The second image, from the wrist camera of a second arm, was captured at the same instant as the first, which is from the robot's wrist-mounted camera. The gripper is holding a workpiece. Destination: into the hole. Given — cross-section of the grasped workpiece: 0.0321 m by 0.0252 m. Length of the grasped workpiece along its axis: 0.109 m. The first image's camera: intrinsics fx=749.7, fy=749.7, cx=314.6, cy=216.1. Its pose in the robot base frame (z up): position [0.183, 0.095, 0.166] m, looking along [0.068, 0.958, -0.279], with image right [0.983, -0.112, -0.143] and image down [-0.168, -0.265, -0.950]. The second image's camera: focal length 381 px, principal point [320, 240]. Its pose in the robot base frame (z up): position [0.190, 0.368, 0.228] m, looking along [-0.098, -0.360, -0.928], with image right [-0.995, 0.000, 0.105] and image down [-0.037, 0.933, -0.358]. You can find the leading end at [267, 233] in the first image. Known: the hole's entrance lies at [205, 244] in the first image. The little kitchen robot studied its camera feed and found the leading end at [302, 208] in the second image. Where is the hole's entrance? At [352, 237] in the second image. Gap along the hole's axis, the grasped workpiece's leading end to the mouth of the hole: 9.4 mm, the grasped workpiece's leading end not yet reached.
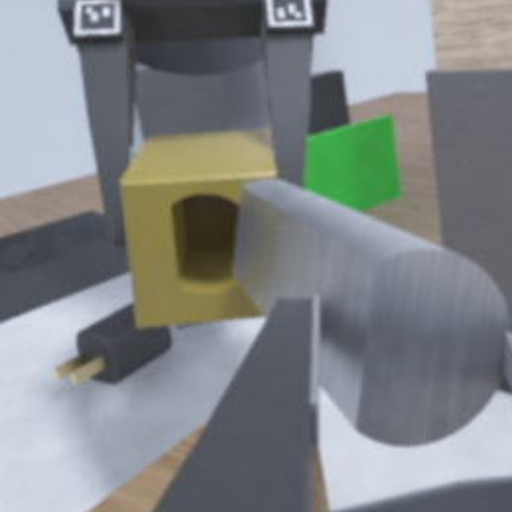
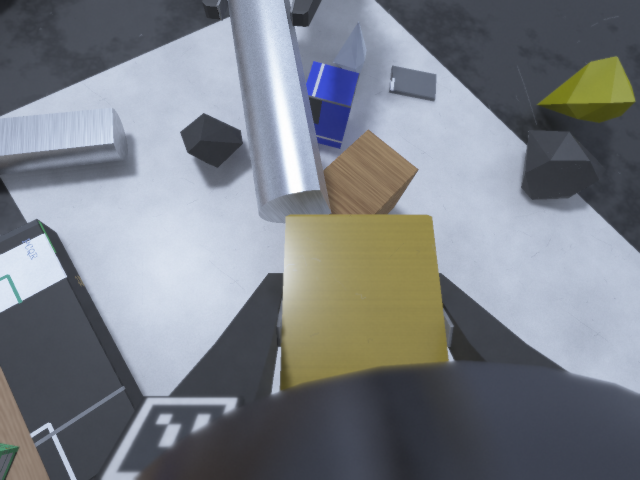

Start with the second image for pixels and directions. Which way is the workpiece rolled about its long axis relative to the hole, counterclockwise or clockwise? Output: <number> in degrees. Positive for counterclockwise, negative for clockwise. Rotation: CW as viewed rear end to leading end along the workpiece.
-11
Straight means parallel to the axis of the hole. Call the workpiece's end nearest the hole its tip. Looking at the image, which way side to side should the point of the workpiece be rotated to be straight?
Left
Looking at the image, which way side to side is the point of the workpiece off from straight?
Right
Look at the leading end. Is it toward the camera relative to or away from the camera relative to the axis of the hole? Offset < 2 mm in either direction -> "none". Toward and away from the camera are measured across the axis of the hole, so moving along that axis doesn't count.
toward
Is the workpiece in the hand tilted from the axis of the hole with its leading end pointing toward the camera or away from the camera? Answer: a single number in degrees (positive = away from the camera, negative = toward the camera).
+6
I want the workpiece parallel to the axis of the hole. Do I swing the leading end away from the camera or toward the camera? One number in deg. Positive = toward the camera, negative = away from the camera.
+6
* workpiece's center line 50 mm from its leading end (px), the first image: [314, 269]
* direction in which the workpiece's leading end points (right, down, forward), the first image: [-0.28, -0.15, 0.95]
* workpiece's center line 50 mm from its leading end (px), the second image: [281, 92]
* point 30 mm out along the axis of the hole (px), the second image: [350, 167]
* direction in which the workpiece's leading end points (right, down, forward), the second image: [0.18, 0.95, -0.25]
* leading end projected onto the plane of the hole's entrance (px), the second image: [301, 231]
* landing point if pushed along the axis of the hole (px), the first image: [265, 224]
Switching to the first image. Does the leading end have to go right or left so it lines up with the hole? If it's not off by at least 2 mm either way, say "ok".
left
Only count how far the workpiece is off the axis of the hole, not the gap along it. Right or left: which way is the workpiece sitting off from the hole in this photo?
right
